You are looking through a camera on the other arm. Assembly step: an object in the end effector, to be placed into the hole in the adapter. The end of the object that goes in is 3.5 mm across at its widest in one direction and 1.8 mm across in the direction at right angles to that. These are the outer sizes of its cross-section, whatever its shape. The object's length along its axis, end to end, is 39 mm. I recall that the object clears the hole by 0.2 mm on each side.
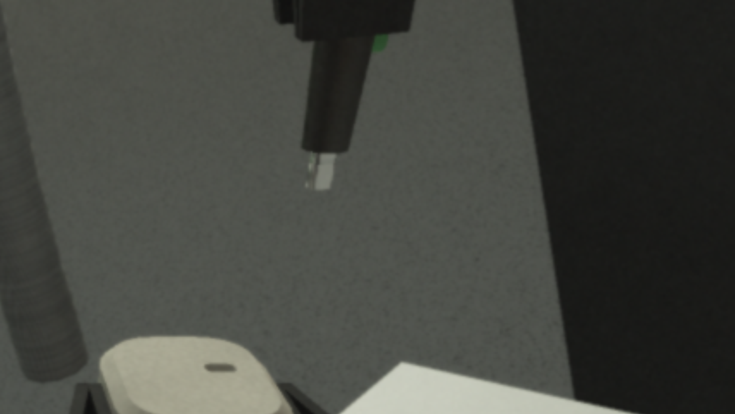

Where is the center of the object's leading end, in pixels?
(318, 187)
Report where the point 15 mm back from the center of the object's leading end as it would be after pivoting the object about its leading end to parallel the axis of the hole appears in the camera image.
(331, 75)
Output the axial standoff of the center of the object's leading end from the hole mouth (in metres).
0.021 m
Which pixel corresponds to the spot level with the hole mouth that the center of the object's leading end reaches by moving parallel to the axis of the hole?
(300, 333)
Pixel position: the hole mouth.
(220, 367)
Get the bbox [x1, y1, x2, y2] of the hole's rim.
[204, 364, 236, 371]
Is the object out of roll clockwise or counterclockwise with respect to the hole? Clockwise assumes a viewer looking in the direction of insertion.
Counterclockwise
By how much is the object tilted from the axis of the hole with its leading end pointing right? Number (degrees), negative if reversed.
-2.9
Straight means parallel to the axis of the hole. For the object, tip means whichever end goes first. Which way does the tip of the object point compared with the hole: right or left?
Left
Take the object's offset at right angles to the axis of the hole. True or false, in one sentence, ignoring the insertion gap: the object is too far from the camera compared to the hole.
True, it is too far from the camera.
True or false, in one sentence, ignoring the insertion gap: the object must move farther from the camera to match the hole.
False, it must not move farther from the camera.
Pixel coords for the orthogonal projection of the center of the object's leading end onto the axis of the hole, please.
(235, 213)
